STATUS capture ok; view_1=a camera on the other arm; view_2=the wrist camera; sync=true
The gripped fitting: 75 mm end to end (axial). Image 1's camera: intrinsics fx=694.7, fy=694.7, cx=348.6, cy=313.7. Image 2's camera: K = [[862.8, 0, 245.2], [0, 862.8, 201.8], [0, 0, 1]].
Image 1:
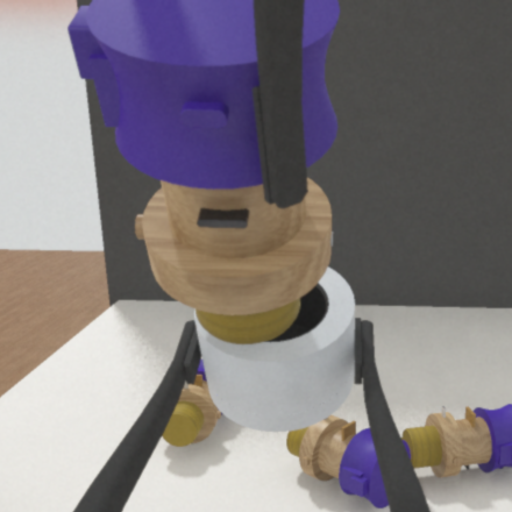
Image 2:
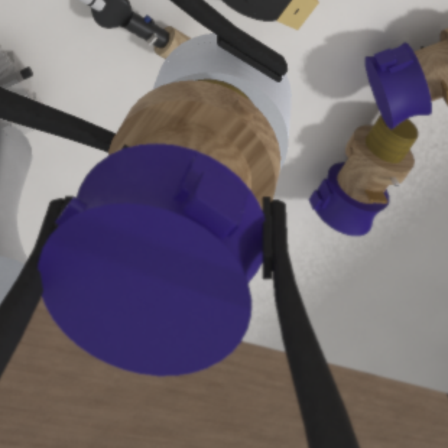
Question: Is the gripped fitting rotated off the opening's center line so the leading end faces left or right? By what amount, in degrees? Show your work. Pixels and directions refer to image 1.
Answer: Leading end at (248, 307)
50 mm back along its center line: (229, 132)
If it were straight, that would be at (224, 123)
The difference has a component of 3.9 px right
At about 5.01 px/mm, that's 3.9 / 5.01 = 0.8 mm
Its tail end leans asin(0.8 / 50) = 1° that way, so its leading end points left
Final answer: Left, 1°

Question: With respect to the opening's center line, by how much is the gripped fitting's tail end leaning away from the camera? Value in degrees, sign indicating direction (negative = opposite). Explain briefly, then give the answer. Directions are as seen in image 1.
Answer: If it were straight, the gripped fitting would be seen about 49° from end-on
It's seen about 45° from end-on
Its tail end leans 49 - 45 = 4° closer to the camera, so its leading end points farther from the camera
Final answer: -4

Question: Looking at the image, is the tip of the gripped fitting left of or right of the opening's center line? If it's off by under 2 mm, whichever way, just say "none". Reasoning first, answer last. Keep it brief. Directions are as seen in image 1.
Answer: Leading end at (248, 307), opening at (274, 304)
Gap along the axis ≈ 2.5 mm
Pushed straight in, it lands at (249, 315)
Its miss has a component of 26.7 px left
Scale that way ≈ 3.93 px/mm
Offset = 26.7 / 3.93 = 6.8 mm
Final answer: Left

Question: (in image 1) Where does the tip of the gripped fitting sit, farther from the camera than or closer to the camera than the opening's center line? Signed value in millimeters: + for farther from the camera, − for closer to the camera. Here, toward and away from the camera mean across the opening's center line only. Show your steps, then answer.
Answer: Image 1: leading end at (248, 307), opening at (274, 304)
Image 2: leading end at (213, 121), opening at (213, 140)
Let g be the gap along the axis, d the offset away from image 1's camera, and s the offset to the right in image 1
s ≈ -6.8 mm
In image 1 it looks -0.2 mm out along the axis: 0.76 g + 0.65 d + 0.02 s = -0.2
In image 2 it looks -1.3 mm across the axis (right is positive): 0.97 d - 0.25 s = -1.3
Solving: g = 2.6 mm, d = -3.1 mm
Final answer: -3.1
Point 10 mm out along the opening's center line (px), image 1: (272, 274)
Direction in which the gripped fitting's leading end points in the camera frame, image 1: [-0.03, 0.69, 0.72]
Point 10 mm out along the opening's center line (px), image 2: (209, 159)
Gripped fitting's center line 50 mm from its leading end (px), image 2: (171, 225)
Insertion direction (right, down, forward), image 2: [0.08, -0.56, 0.83]
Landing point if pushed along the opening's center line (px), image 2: (214, 116)
